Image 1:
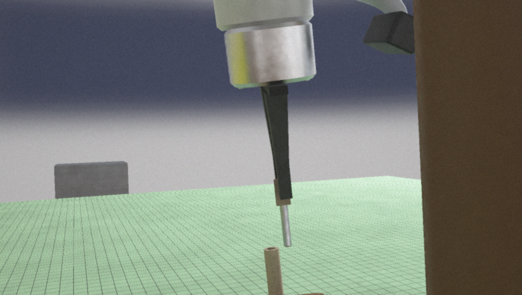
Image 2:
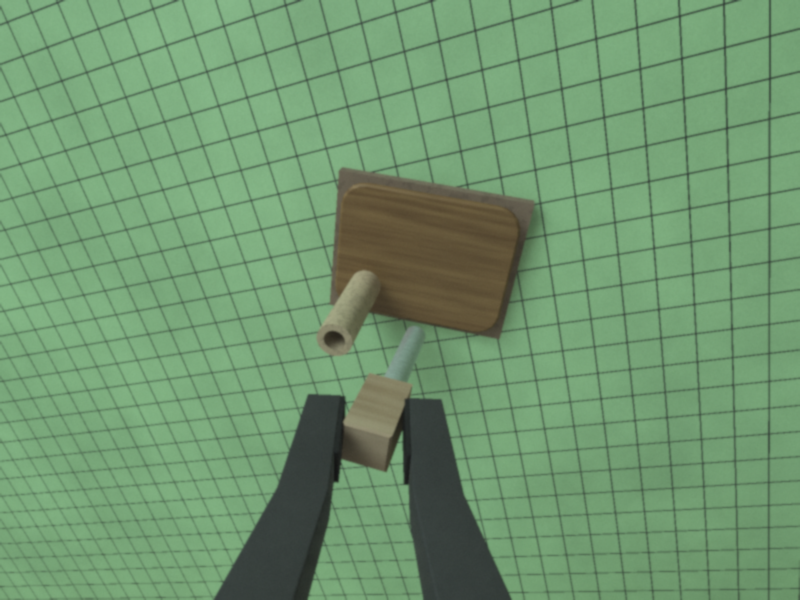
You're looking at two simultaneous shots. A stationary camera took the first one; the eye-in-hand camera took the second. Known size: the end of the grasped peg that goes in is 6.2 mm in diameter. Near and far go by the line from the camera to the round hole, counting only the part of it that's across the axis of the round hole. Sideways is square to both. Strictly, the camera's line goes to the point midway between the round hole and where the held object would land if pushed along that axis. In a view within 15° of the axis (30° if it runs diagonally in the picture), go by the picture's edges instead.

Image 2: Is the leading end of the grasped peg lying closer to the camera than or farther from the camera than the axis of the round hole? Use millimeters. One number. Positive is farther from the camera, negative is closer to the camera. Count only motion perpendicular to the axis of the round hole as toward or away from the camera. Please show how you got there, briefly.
Image 2: tip at [416, 333], round hole at [334, 340]
Image 1: tip at [287, 246], round hole at [271, 248]
Let g be the gap along the axis, d the offset away from image 2's camera, and s the offset to the right in image 2
s ≈ 23.0 mm
In image 2 it looks -13.8 mm out along the axis: 0.59 g + 0.8 d - 0.09 s = -13.8
In image 1 it looks 0.2 mm out along the axis: 0.97 g + 0.06 d - 0.23 s = 0.2
Solving: g = 6.9 mm, d = -19.7 mm
So: -19.7
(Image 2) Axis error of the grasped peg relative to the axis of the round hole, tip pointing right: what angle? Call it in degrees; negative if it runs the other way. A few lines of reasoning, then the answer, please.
Tip at [416, 333]
50 mm back along its center line: [367, 443]
If it were straight, that would be at [381, 446]
The difference has a component of 14.1 px left
At about 4.48 px/mm, that's 14.1 / 4.48 = 3.1 mm
Its rear end leans asin(3.1 / 50) = 4° that way, so its tip points right
So: 4
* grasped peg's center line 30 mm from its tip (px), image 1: [283, 207]
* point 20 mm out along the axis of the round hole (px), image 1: [268, 224]
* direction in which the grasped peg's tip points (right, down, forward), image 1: [0.10, 0.99, -0.04]
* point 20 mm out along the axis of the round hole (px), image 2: [315, 374]
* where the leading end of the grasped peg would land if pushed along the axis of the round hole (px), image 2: [419, 322]
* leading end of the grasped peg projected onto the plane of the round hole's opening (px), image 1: [288, 255]
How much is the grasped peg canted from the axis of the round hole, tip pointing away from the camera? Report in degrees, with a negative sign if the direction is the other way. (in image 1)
-4
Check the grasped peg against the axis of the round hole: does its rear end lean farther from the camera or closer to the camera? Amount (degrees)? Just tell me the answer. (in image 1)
farther, 4°
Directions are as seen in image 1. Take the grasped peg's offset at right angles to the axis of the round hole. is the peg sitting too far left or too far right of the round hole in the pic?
too far right
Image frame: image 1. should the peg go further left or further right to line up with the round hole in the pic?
further left
